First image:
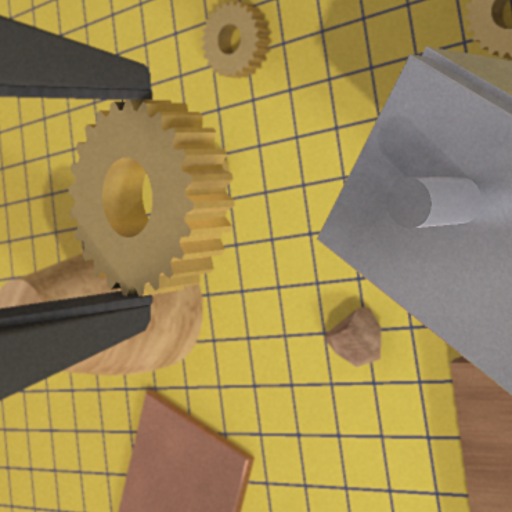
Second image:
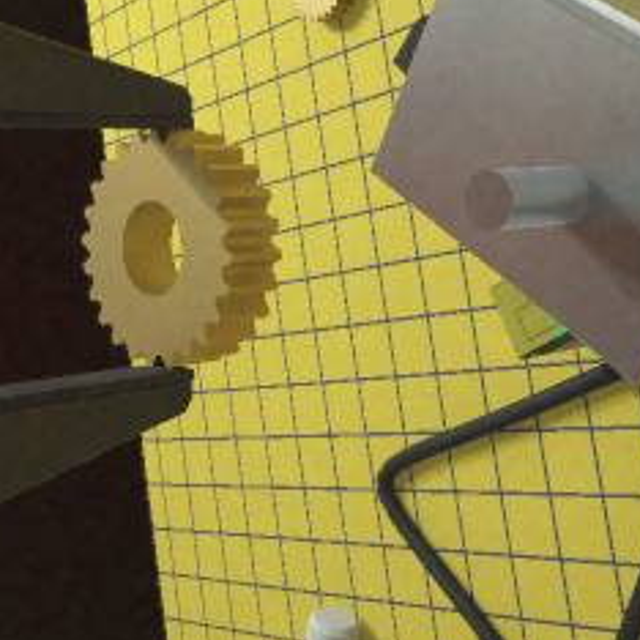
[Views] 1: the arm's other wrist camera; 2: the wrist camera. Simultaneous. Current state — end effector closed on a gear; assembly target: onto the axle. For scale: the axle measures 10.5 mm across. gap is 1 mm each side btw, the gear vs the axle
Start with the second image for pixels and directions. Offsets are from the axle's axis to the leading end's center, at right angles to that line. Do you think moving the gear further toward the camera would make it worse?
Yes
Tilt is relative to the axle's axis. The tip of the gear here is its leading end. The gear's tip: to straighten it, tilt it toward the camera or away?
Toward, by 5°.
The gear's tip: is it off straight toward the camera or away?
Away, by 5°.
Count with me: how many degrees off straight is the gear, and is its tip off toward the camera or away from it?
5 degrees, away from the camera.
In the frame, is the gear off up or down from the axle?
down
